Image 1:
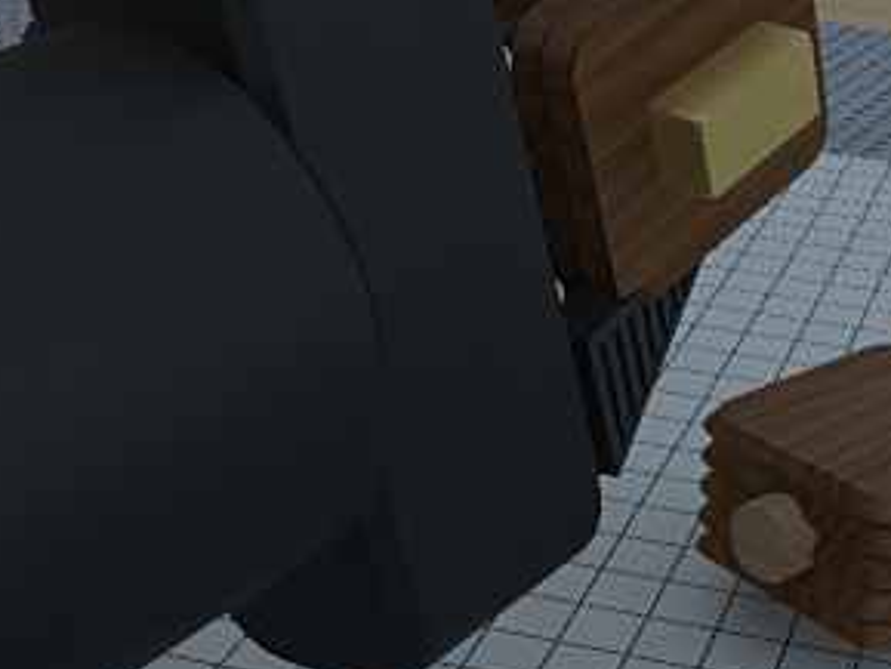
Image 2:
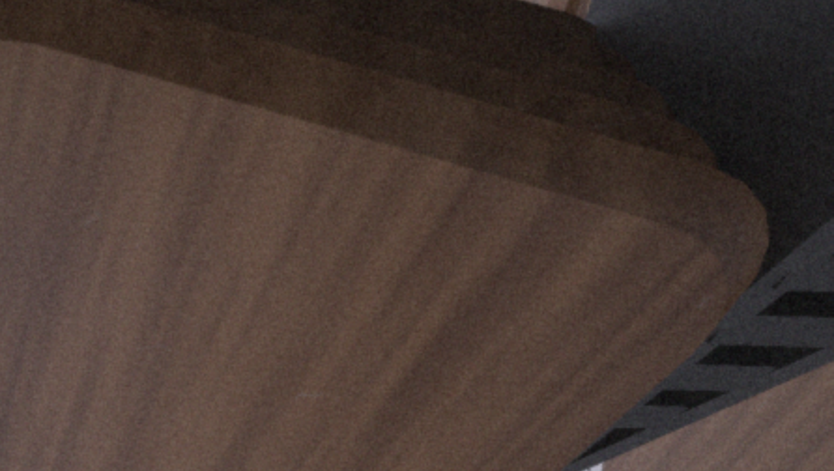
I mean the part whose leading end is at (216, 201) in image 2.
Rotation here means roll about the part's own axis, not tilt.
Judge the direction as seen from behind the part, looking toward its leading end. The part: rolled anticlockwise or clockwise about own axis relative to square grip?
Clockwise
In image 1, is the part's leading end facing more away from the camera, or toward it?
Toward
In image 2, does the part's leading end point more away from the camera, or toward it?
Away
